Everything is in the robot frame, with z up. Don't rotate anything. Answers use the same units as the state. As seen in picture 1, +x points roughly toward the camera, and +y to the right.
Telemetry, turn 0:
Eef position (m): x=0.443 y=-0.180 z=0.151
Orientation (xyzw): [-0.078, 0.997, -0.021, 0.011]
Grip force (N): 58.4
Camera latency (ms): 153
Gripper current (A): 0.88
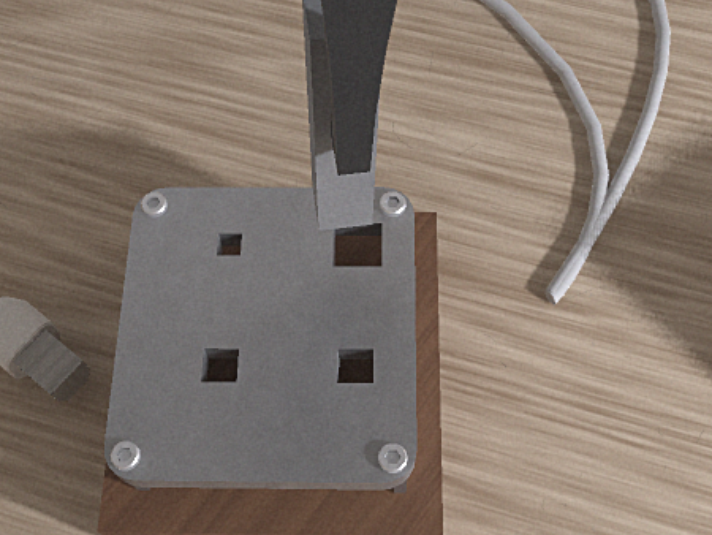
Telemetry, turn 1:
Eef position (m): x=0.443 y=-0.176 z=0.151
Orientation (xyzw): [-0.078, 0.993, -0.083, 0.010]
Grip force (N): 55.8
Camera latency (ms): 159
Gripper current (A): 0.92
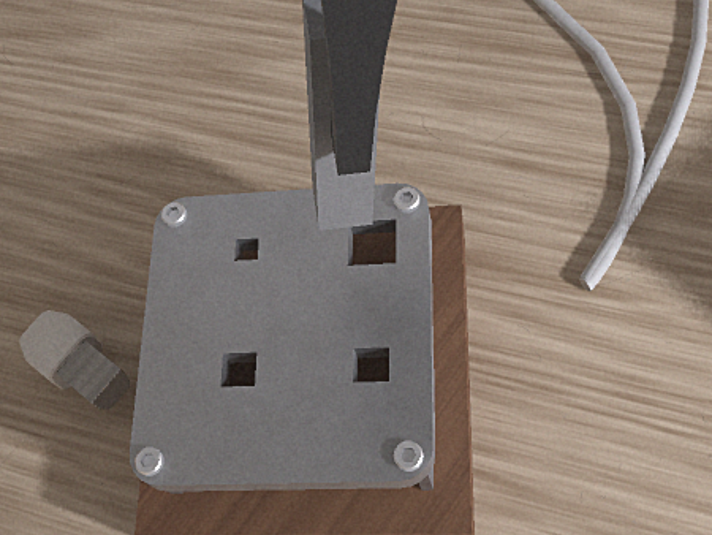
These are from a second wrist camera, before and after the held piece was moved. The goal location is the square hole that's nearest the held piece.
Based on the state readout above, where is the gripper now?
x=0.443 y=-0.176 z=0.151
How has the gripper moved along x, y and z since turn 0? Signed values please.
x=0.000 y=0.004 z=0.000
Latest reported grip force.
55.8 N
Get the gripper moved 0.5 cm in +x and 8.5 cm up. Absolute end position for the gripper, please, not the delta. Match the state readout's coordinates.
x=0.448 y=-0.176 z=0.236
